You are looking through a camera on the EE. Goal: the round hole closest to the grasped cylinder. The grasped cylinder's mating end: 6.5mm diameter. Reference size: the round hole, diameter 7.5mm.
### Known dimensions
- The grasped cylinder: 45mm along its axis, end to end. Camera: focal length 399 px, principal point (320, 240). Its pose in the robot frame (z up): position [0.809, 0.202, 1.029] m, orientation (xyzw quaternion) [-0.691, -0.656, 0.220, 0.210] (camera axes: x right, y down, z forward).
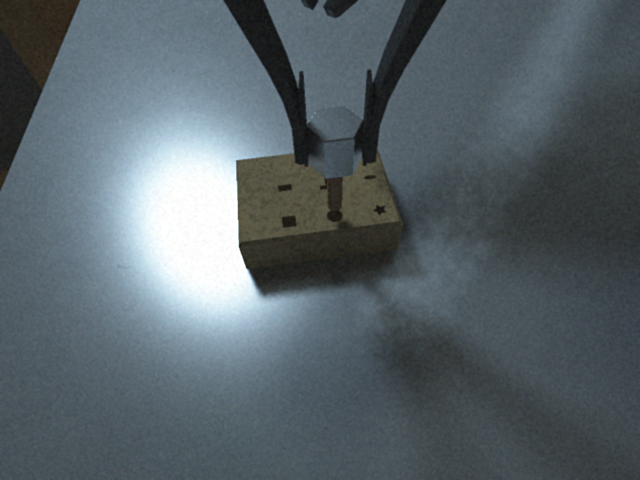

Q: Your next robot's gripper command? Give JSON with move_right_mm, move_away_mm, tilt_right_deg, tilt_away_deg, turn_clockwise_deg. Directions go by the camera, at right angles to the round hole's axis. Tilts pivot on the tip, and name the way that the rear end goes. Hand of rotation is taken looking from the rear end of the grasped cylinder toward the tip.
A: {"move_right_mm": 0.0, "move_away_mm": 0.0, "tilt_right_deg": 0, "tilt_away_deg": 0, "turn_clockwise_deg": 0}
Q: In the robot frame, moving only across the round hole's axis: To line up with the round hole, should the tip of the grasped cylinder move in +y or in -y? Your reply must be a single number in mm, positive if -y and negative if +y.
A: 0.0
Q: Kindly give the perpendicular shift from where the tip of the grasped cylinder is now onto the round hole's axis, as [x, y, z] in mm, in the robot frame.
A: [0.0, 0.0, 0.0]
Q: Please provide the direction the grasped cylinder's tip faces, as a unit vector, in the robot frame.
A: [0.00, 0.00, -1.00]
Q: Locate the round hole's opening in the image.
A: (334, 215)
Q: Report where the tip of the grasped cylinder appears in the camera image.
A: (334, 205)
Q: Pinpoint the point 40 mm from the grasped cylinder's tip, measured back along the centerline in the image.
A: (334, 134)
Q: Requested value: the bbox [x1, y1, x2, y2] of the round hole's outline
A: [326, 209, 342, 222]
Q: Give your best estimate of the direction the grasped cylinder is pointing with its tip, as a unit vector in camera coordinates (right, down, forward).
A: [0.03, 0.58, 0.82]
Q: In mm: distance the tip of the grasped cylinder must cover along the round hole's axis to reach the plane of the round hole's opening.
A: 7.2 mm
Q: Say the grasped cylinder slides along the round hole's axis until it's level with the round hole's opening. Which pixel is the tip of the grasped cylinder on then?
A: (334, 215)
